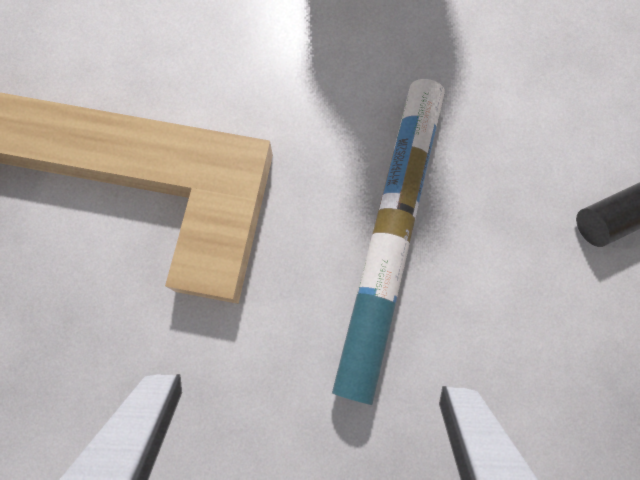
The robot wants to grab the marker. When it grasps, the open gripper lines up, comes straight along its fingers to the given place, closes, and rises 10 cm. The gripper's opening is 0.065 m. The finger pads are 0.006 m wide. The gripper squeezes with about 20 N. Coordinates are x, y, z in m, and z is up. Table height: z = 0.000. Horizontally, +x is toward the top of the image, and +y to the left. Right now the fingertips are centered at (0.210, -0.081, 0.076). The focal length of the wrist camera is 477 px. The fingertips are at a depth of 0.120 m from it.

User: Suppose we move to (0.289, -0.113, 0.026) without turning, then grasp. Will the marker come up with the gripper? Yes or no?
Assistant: No
